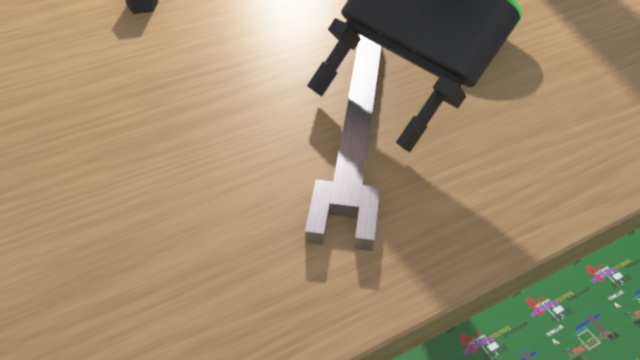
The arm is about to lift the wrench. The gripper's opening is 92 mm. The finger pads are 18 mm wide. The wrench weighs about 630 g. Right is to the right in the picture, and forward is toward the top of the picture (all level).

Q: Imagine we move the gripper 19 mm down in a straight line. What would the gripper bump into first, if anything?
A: The table
